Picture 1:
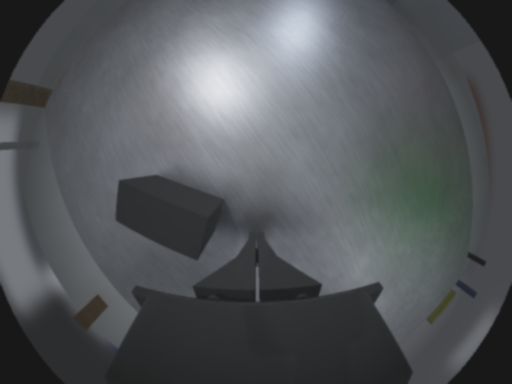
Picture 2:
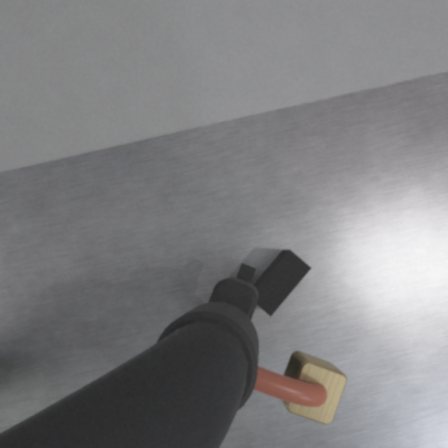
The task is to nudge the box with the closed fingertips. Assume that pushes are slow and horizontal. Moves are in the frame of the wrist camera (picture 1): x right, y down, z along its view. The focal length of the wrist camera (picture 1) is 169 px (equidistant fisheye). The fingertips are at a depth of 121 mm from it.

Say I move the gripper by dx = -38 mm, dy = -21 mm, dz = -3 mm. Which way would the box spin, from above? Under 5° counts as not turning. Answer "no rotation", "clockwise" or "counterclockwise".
no rotation
